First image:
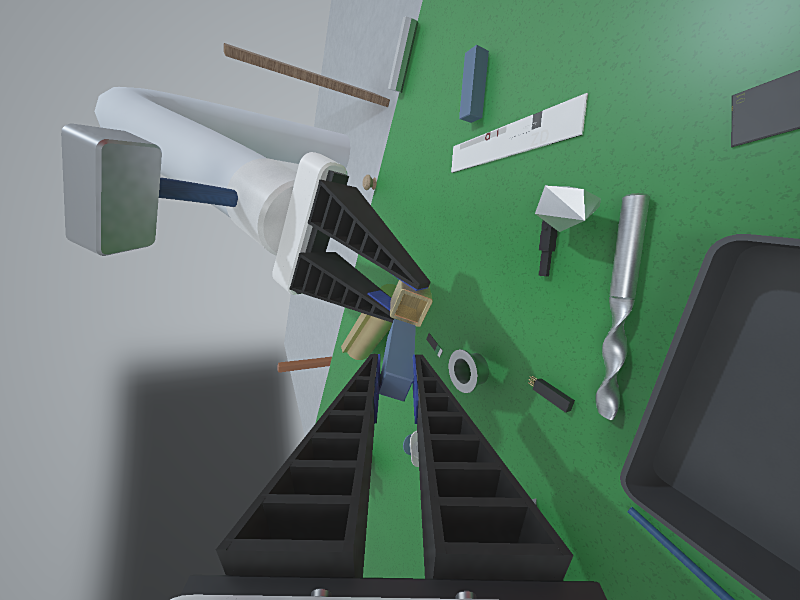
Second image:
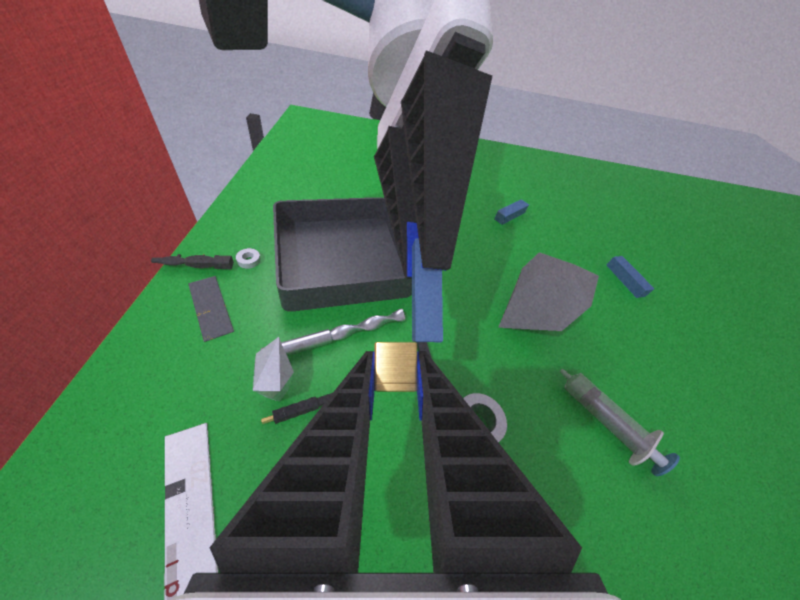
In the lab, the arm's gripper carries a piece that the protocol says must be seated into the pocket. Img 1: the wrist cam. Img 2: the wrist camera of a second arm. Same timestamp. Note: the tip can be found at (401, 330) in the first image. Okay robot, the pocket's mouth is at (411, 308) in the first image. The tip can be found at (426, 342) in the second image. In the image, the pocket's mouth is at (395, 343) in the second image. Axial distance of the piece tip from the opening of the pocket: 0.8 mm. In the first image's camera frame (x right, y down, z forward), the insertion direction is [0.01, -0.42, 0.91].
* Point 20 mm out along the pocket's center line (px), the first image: (412, 324)
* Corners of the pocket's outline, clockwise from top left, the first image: (404, 294), (427, 302), (417, 322), (395, 314)
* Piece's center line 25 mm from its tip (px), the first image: (399, 352)
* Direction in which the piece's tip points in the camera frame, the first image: [0.07, -0.40, 0.92]
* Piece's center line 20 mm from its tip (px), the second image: (426, 305)
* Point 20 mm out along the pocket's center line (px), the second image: (395, 307)
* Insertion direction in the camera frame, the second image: [0.00, 0.98, -0.21]
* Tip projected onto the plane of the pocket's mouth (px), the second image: (427, 343)
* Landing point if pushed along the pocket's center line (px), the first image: (401, 330)
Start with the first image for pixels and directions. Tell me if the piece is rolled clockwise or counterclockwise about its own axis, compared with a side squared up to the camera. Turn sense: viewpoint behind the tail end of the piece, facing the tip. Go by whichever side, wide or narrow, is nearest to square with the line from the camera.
Clockwise
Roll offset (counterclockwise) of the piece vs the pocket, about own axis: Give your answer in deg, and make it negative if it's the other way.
4
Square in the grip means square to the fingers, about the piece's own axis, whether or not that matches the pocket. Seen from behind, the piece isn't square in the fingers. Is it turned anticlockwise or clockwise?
clockwise
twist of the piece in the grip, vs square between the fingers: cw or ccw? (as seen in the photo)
cw
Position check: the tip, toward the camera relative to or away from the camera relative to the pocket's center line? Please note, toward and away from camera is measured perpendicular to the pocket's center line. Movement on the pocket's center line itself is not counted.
Away
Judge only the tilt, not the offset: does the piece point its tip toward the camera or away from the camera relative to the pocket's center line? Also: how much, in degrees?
Away, 1°
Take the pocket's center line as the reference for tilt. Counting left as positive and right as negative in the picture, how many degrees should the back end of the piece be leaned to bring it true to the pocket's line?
-4°
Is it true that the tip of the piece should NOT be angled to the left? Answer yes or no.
no
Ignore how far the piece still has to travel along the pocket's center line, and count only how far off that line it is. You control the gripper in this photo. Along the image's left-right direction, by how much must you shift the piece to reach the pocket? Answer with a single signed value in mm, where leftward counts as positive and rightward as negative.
-7 mm
